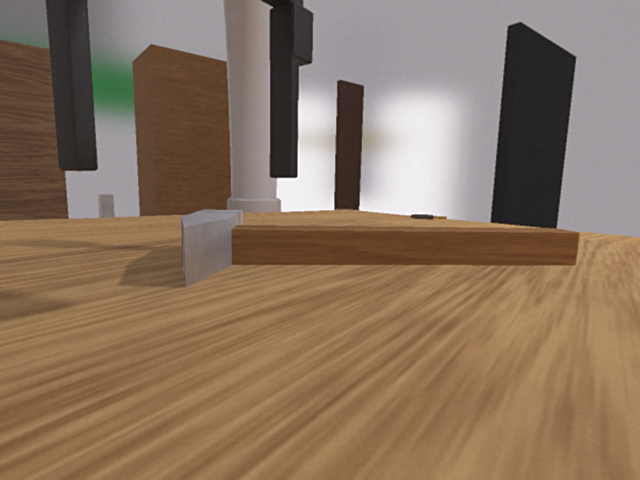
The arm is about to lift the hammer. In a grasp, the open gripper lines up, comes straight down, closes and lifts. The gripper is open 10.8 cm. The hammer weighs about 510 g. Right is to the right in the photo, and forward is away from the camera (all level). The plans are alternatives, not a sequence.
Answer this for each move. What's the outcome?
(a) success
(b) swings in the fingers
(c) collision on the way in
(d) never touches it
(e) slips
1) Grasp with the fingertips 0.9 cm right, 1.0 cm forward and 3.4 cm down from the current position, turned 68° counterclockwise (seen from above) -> c
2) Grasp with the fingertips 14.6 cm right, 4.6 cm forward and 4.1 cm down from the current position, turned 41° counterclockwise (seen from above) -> b
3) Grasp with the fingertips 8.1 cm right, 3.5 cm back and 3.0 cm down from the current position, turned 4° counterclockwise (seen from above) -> d
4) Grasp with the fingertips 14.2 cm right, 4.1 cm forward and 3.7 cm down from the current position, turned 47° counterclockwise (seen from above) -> b
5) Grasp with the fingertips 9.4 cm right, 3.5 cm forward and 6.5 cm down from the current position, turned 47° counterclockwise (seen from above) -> c
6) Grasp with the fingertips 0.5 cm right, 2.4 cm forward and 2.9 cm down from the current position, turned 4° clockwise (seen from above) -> a
